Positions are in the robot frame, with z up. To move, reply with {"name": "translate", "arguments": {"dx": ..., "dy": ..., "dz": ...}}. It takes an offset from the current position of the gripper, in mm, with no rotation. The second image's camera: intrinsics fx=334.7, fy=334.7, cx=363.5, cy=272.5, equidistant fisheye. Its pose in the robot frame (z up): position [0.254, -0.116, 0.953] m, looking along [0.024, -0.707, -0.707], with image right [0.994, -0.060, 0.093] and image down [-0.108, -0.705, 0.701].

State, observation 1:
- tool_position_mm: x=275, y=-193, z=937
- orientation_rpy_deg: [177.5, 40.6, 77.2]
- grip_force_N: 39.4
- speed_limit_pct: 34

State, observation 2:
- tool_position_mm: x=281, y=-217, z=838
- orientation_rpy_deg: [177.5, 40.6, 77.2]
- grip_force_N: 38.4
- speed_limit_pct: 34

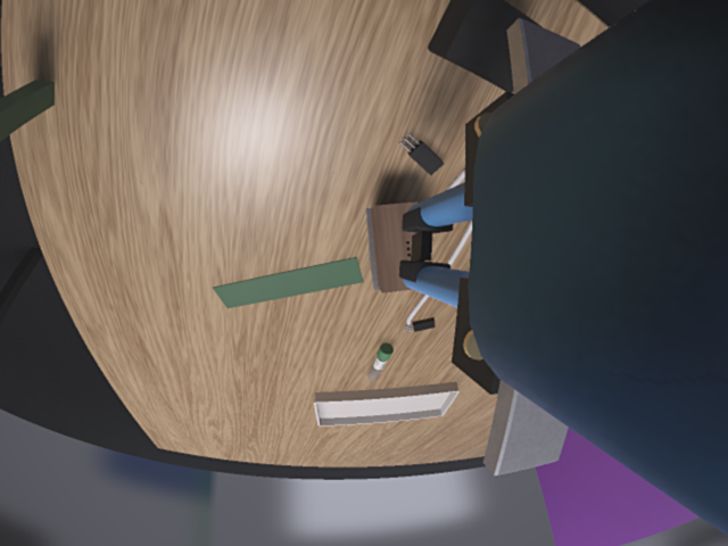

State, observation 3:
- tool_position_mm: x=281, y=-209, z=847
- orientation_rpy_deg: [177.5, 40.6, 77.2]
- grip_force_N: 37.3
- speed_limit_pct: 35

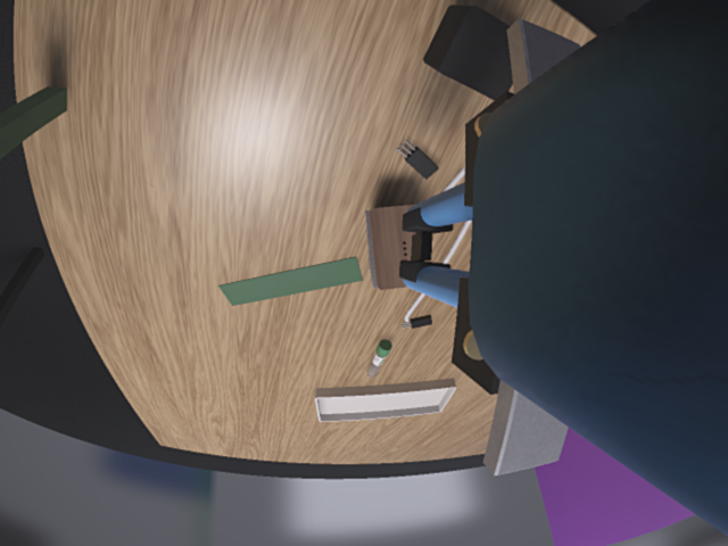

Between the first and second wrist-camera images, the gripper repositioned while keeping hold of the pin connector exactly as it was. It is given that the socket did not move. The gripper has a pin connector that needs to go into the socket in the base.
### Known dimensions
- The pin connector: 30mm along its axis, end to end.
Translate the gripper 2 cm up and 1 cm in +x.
{"name": "translate", "arguments": {"dx": 10, "dy": 0, "dz": 20}}
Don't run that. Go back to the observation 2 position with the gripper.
{"name": "translate", "arguments": {"dx": 0, "dy": -8, "dz": -9}}
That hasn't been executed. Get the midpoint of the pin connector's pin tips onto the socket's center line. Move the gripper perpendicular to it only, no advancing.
{"name": "translate", "arguments": {"dx": 3, "dy": 0, "dz": 0}}
